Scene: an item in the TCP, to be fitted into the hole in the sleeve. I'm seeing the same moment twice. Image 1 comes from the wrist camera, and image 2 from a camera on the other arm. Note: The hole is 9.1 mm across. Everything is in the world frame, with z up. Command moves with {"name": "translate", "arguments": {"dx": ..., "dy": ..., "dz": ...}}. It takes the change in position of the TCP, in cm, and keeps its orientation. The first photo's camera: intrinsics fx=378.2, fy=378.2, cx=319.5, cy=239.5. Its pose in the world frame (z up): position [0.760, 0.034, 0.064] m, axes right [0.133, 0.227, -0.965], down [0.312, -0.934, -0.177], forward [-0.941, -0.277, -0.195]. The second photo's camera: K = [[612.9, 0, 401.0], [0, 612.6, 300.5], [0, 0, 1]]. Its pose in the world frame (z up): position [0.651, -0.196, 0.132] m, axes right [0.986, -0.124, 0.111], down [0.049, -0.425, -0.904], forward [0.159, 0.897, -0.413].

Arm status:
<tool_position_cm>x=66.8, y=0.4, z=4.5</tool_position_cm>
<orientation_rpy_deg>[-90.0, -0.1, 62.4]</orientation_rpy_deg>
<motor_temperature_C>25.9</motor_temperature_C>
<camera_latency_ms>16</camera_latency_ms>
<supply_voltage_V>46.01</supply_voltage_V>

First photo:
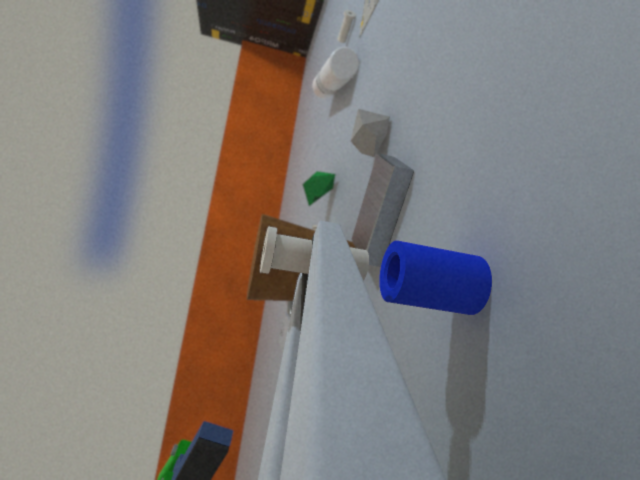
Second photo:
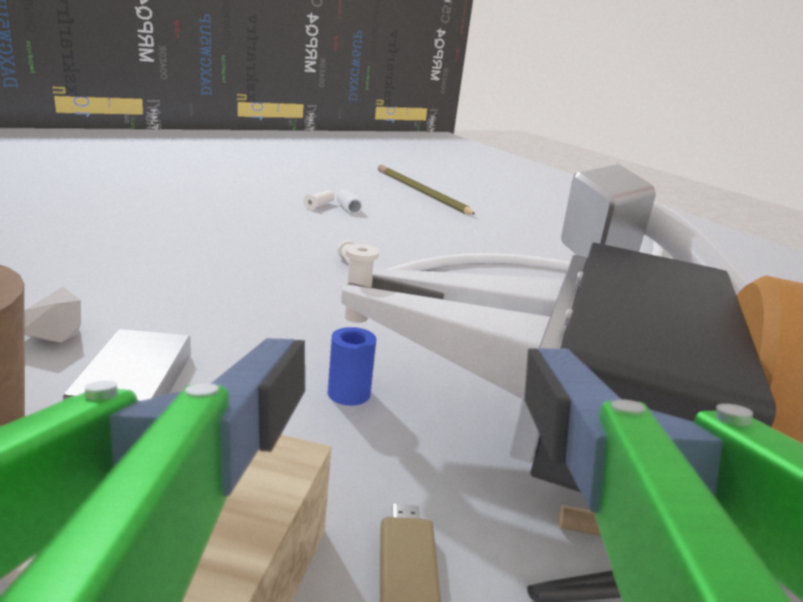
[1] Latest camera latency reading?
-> 16 ms
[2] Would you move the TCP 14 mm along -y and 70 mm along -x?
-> {"name": "translate", "arguments": {"dx": -7.0, "dy": -1.4, "dz": 0.0}}
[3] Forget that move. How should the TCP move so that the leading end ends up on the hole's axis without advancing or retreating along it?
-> {"name": "translate", "arguments": {"dx": 0.0, "dy": 0.0, "dz": 0.0}}
